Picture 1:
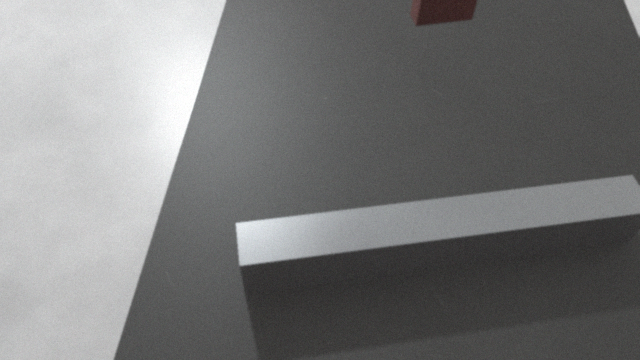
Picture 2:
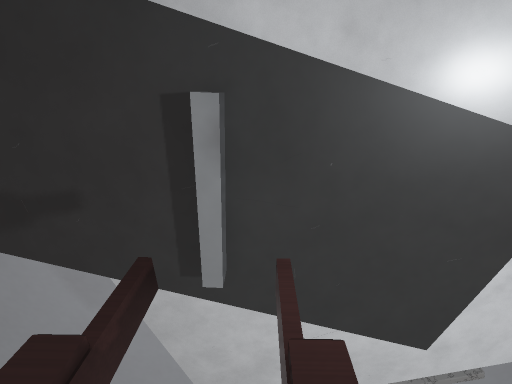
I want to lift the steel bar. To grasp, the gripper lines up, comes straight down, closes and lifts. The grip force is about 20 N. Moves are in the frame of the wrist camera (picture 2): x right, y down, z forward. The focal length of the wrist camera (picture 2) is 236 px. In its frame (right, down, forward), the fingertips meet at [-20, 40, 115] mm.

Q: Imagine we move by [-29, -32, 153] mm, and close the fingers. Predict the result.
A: It's held firmly, and lifts cleanly.
